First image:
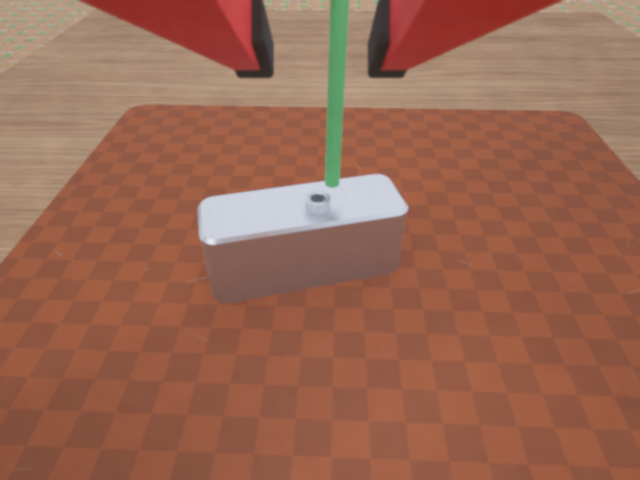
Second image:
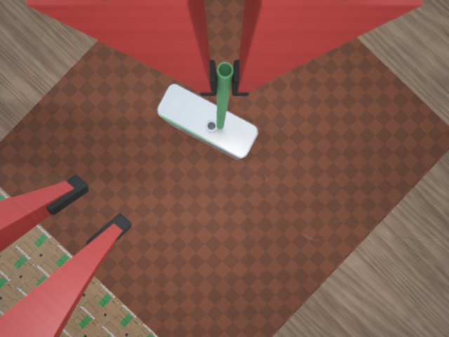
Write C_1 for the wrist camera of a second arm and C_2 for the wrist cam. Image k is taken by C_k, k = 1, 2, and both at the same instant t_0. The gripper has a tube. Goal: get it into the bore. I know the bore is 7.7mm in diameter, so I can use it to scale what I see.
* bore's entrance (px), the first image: (317, 197)
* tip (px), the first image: (332, 183)
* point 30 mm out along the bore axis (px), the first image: (317, 143)
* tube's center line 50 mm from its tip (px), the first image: (336, 84)
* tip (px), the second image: (220, 125)
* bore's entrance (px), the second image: (211, 125)
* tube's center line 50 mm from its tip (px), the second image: (221, 110)
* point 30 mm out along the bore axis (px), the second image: (209, 118)
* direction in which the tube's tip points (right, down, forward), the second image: [-0.04, 0.01, 1.00]
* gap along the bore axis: 4.7 mm
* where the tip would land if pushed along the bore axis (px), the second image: (220, 126)
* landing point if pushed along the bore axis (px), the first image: (332, 191)
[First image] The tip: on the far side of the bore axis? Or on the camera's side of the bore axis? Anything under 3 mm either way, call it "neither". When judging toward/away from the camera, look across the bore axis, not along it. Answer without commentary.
far side
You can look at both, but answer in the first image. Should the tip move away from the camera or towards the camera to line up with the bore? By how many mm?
towards, 5.3 mm
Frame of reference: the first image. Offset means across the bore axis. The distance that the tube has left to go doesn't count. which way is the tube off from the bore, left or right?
right
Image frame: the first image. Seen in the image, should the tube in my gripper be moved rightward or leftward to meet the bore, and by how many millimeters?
Leftward, 7.1 mm
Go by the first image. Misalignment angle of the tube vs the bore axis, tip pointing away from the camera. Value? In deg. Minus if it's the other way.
-1
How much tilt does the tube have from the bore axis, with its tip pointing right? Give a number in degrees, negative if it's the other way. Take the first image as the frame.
-1
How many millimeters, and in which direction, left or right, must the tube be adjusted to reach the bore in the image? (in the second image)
8.9 mm, left
